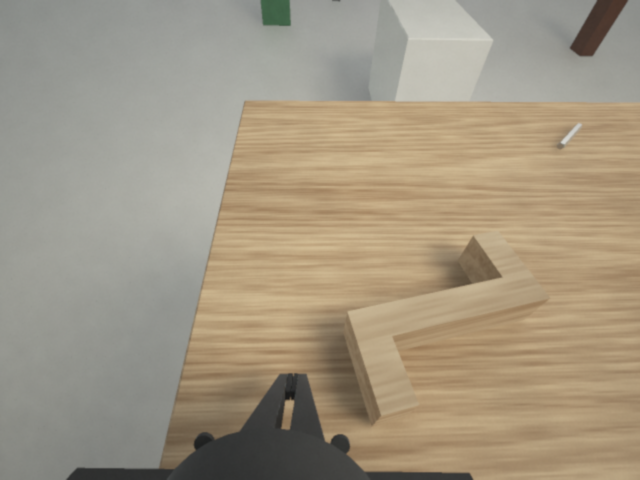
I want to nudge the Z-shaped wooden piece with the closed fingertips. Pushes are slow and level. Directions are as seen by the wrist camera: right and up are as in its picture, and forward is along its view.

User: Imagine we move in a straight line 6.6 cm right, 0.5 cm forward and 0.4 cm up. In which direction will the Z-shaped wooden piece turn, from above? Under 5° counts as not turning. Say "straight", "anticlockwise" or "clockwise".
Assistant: anticlockwise

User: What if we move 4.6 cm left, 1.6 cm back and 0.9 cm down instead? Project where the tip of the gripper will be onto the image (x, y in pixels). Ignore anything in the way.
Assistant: [187, 412]
